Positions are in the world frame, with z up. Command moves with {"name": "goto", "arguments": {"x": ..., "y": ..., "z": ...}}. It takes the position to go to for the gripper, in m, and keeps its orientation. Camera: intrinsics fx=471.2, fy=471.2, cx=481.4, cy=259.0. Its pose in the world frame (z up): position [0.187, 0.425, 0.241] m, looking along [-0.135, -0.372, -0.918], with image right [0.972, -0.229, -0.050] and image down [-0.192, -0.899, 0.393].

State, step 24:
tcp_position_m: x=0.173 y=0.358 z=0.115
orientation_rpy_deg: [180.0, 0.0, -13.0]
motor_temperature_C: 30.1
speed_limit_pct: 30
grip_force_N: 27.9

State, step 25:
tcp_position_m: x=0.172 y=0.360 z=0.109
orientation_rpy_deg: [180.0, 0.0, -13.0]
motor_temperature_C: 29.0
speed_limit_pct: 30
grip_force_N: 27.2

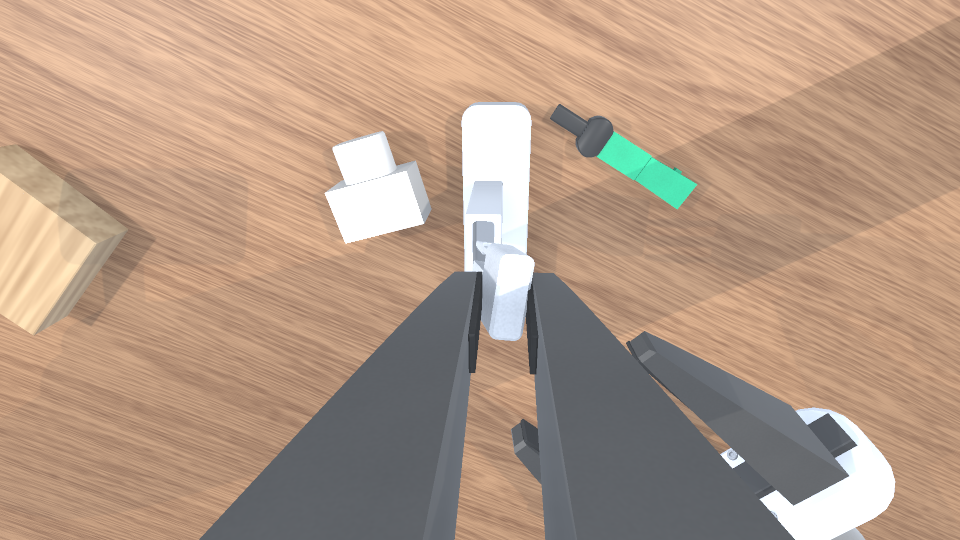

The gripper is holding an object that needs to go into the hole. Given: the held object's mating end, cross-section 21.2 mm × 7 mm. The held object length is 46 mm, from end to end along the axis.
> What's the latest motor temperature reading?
29.0 C
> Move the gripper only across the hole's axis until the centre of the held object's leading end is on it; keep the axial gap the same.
{"name": "goto", "arguments": {"x": 0.173, "y": 0.364, "z": 0.109}}
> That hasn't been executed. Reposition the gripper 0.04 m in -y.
{"name": "goto", "arguments": {"x": 0.172, "y": 0.320, "z": 0.109}}
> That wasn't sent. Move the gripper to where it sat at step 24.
{"name": "goto", "arguments": {"x": 0.173, "y": 0.358, "z": 0.115}}
